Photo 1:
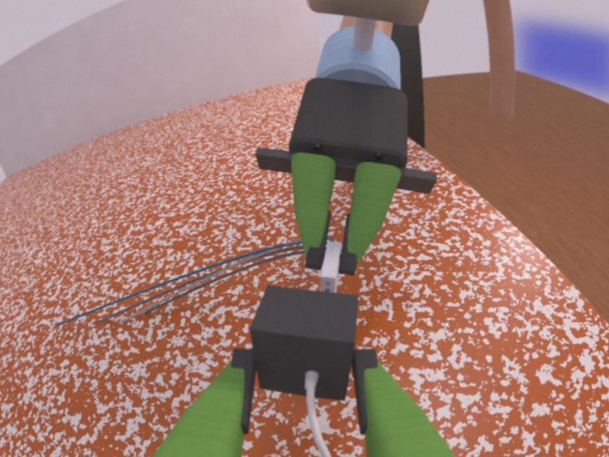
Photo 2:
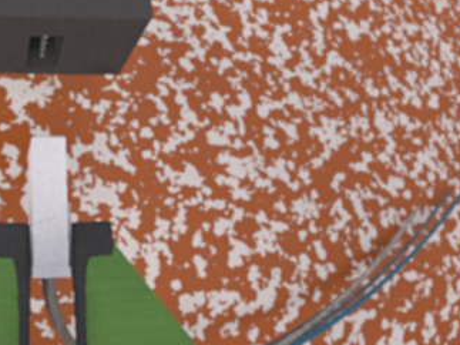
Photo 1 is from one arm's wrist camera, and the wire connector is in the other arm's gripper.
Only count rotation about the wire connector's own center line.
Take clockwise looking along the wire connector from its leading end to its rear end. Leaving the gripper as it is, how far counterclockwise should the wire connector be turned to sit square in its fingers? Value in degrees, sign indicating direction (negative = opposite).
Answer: -4
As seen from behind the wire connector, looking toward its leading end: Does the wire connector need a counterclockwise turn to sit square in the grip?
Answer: Yes
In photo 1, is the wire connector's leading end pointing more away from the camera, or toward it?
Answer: Toward
